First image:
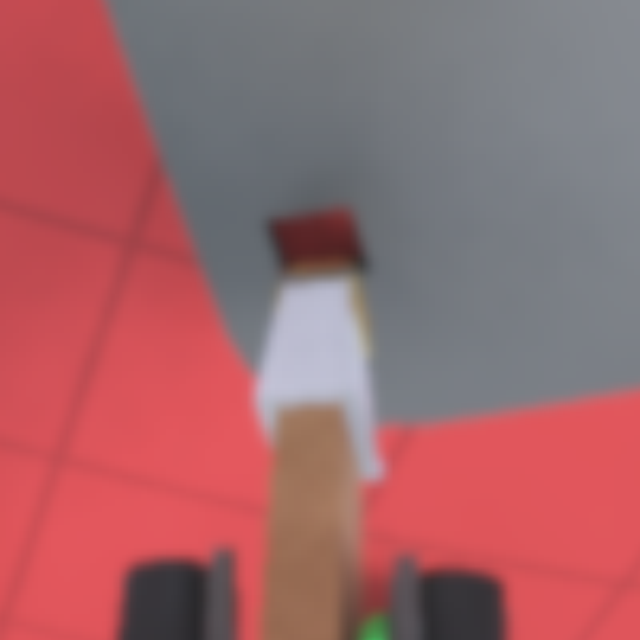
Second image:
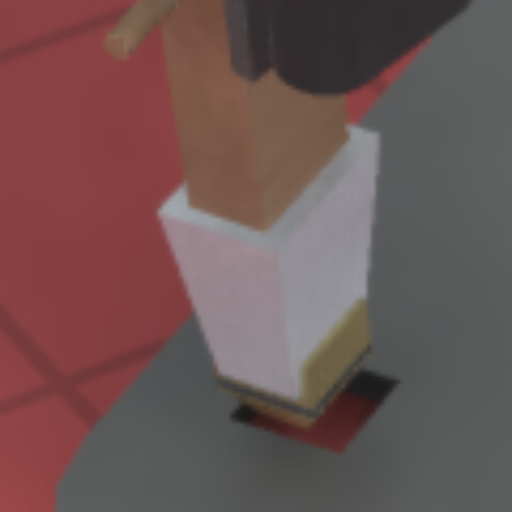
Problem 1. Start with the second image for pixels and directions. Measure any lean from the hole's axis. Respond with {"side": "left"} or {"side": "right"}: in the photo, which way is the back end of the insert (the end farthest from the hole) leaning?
{"side": "left"}
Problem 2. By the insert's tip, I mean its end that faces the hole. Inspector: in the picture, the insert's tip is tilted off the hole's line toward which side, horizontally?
Right
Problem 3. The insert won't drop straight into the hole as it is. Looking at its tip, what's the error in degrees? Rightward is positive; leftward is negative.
+3°
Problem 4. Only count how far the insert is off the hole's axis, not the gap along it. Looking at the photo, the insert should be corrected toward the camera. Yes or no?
No
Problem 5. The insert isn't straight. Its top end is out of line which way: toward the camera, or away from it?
toward
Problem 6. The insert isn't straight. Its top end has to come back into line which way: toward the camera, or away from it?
away
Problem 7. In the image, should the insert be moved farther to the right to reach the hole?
Yes
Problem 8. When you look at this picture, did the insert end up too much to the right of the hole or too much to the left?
left
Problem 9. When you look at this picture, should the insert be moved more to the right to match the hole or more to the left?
right
